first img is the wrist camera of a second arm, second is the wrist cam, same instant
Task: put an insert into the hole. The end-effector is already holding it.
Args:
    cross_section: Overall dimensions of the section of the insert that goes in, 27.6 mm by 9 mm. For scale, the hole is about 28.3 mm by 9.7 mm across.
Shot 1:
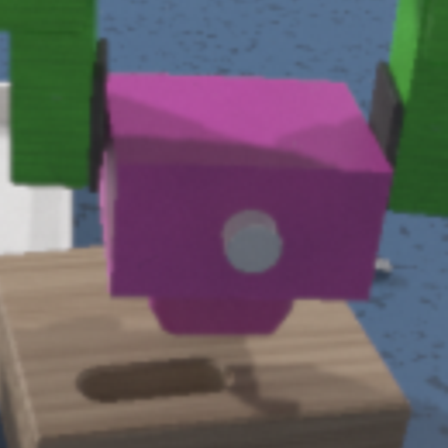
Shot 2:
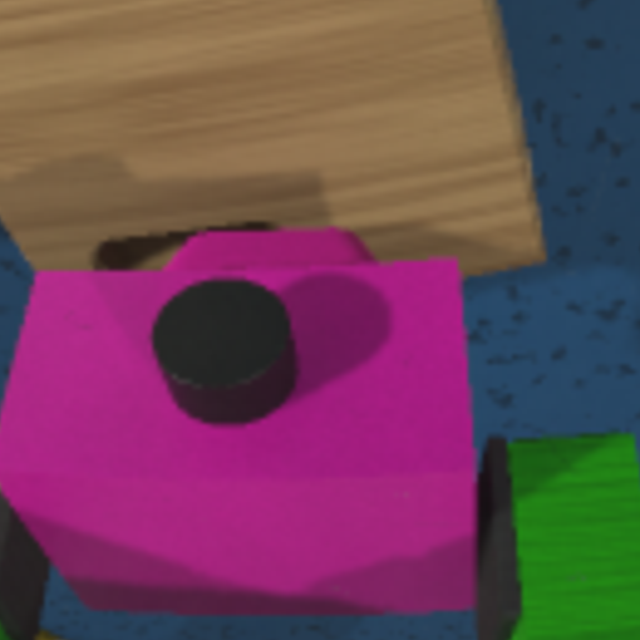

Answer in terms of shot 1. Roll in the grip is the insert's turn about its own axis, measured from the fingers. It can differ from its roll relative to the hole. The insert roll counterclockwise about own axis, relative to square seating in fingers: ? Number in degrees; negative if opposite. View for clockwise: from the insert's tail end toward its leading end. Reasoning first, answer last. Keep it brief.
Across its leading end, its midline runs from (159, 324) to (276, 326)
Square in the fingers, that would run from (159, 321) to (276, 329)
So it's rolled about 6° counterclockwise
Answer: 6

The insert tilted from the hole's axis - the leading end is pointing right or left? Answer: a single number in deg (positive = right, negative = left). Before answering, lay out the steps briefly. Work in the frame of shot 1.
Leading end at (218, 325)
30 mm back along its center line: (233, 184)
If it were straight, that would be at (233, 184)
The difference has a component of 0.0 px right
At about 5.71 px/mm, that's 0.0 / 5.71 = 0.0 mm
Its tail end leans asin(0.0 / 30) = 0° that way
Answer: 0

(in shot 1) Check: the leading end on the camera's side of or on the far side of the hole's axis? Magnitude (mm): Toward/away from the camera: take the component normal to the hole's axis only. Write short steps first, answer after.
Shot 1: leading end at (218, 325), hole at (155, 379)
Shot 2: leading end at (273, 248), hole at (194, 257)
Let g be the gap along the axis, d the offset away from shot 1's camera, and s the offset to the right in shot 1
s ≈ 10.8 mm
In shot 1 it looks 11.2 mm out along the axis: 0.81 g + 0.59 d - 0.02 s = 11.2
In shot 2 it looks -2.4 mm out along the axis: 0.79 g - 0.61 d - 0.06 s = -2.4
Solving: g = 6.2 mm, d = 10.9 mm
Answer: far side, 10.9 mm

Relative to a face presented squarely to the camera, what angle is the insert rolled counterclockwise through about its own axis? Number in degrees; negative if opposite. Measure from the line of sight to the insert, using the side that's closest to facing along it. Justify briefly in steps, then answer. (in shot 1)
Across its leading end, its midline runs from (159, 324) to (276, 326)
Square to the camera, that would run from (159, 318) to (277, 332)
So it's rolled about 11° counterclockwise
Answer: 11

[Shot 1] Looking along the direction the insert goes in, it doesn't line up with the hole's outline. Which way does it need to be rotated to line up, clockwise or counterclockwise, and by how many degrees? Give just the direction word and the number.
counterclockwise 9
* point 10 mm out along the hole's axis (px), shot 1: (158, 334)
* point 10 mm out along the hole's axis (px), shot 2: (187, 314)
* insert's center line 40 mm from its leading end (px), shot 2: (254, 532)
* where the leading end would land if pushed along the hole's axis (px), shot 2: (275, 212)
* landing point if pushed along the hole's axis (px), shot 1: (215, 351)
